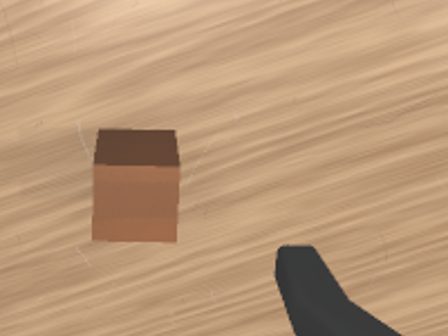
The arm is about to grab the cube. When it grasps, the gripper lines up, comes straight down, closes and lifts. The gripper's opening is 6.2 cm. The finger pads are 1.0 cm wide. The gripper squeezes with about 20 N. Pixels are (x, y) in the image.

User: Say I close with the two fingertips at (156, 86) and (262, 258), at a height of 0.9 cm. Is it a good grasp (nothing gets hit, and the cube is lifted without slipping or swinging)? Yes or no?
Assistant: No
